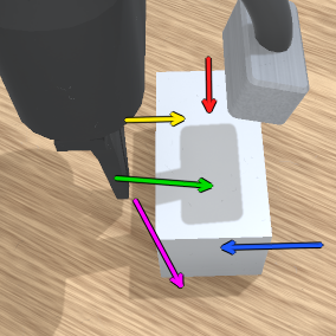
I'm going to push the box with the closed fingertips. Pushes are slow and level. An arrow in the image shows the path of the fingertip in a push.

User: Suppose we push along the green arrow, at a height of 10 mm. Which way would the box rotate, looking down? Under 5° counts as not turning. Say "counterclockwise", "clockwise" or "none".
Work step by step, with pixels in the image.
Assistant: The push goes from [116, 178] to [209, 185].
In the image, it goes mostly right.
The center of mass is at [208, 173]. Projected to the push's height, it's at [208, 185].
The push's line passes through the center of mass.
Pushing right, through the center of mass, slides it with almost no turn.
Answer: none
